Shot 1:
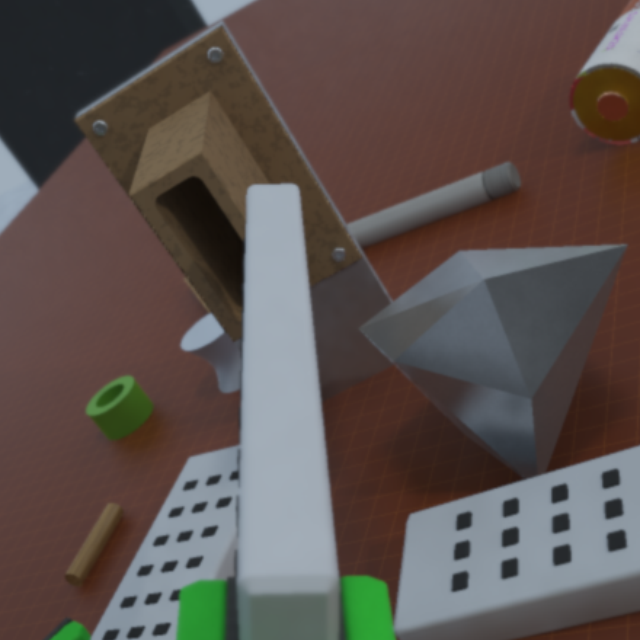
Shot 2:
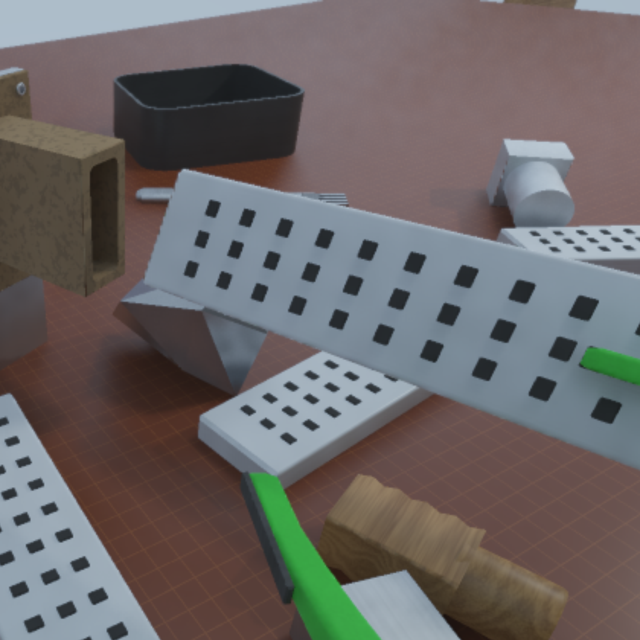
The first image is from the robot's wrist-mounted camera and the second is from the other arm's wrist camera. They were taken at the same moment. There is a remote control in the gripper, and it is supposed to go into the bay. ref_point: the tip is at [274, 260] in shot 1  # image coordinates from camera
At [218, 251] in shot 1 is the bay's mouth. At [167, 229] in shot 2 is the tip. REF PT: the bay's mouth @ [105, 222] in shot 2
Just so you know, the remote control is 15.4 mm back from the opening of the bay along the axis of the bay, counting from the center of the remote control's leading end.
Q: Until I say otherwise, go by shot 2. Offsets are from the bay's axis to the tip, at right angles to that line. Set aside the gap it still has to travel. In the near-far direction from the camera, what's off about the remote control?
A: It's too far from the camera.
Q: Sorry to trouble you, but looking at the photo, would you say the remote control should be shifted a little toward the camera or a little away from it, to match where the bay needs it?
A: toward
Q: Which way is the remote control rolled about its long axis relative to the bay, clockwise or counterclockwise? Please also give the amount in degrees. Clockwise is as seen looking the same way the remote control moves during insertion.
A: clockwise, 30 deg
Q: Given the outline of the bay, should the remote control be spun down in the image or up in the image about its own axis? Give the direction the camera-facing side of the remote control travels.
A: down
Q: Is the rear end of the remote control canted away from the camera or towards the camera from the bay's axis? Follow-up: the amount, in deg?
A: 0 deg
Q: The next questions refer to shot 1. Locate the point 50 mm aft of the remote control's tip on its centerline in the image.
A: [278, 361]
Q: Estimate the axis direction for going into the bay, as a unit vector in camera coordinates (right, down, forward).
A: [-0.02, -0.51, 0.86]
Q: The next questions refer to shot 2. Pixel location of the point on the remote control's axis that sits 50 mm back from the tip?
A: [307, 272]
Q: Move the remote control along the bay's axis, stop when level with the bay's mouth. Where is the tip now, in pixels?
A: [131, 218]
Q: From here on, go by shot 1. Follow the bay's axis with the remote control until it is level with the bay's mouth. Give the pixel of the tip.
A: [273, 236]
